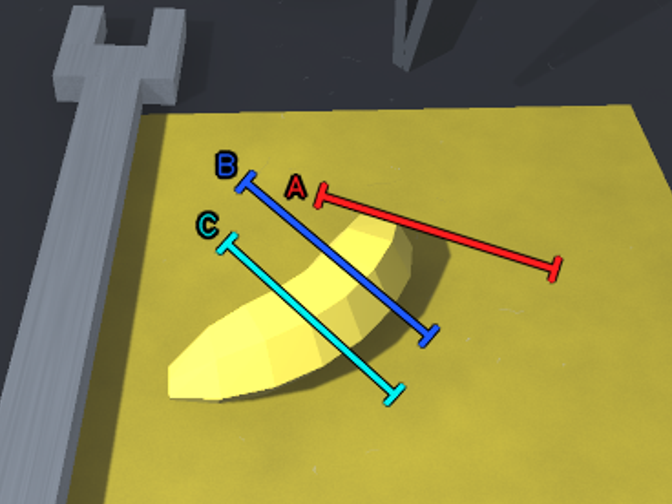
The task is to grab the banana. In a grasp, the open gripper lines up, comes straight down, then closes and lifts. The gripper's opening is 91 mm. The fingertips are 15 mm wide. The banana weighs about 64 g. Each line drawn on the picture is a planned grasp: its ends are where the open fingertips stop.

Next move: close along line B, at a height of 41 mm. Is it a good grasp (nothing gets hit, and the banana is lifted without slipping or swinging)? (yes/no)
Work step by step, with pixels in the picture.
Open fingertips: (245, 181) and (429, 336)
Way in: clear.
Between the pads: nothing. They close 11 mm short of it.
Answer: no
